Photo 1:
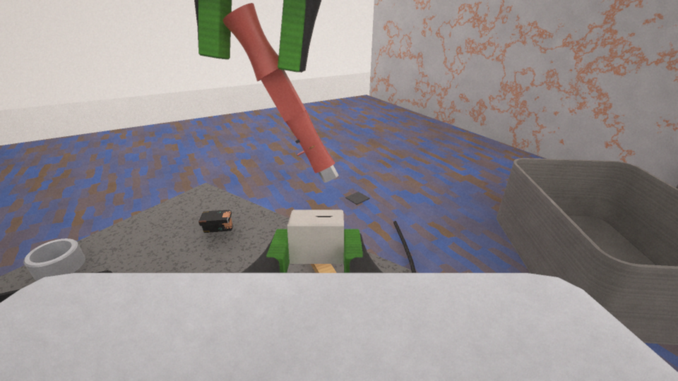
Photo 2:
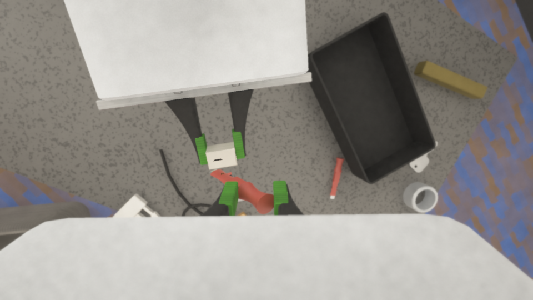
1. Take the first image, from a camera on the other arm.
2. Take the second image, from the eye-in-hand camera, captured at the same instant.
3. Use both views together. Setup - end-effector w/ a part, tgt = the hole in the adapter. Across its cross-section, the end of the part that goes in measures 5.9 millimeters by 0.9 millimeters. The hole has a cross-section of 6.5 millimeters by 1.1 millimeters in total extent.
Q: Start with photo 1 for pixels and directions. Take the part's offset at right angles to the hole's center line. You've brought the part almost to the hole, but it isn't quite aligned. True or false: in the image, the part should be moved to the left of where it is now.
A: True
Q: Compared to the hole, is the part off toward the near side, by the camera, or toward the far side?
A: Toward the far side, 1.6 mm.
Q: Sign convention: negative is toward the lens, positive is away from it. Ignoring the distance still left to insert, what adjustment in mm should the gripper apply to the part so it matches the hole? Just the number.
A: -1.6
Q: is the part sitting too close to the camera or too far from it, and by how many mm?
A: too far from the camera, 1.6 mm
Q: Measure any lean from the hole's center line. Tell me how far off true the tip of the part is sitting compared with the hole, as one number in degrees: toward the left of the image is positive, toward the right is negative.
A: -27°
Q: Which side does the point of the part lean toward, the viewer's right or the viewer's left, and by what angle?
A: The viewer's right, 27°
